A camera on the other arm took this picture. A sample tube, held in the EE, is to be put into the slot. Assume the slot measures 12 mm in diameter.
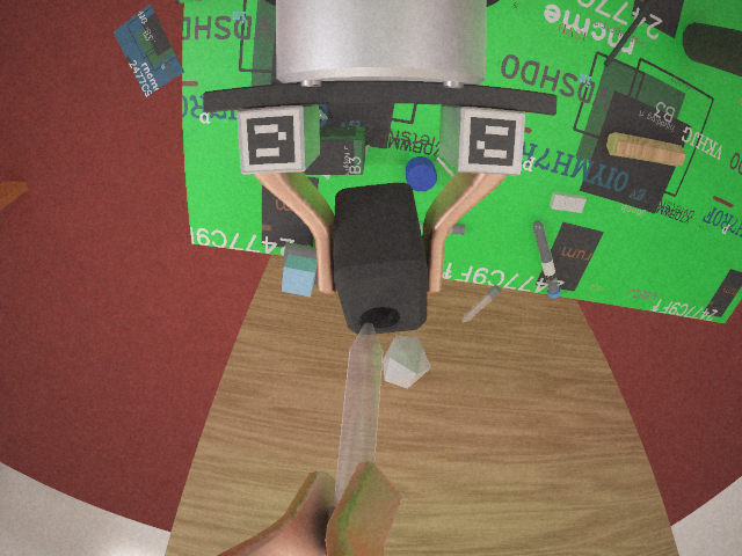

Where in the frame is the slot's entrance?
[380, 319]
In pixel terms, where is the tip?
[368, 324]
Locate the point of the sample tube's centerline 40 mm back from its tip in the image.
[356, 459]
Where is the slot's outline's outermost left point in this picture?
[360, 321]
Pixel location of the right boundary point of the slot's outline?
[400, 318]
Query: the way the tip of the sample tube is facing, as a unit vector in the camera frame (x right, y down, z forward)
[0.08, -0.87, 0.49]
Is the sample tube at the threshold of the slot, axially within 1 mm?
Yes
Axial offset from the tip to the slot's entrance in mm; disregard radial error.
0.6 mm
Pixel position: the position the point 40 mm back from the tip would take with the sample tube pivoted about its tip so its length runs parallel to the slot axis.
[376, 456]
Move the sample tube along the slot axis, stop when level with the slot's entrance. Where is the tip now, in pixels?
[368, 322]
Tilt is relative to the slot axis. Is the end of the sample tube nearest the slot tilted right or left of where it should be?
right
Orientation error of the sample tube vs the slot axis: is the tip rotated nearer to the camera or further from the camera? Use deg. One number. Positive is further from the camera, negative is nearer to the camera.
-8
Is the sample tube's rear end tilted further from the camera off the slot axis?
Yes
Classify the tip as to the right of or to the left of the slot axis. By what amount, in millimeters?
Left, 3.7 mm
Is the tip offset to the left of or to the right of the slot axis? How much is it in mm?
Left, 3.7 mm
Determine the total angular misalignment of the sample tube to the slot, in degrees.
11°
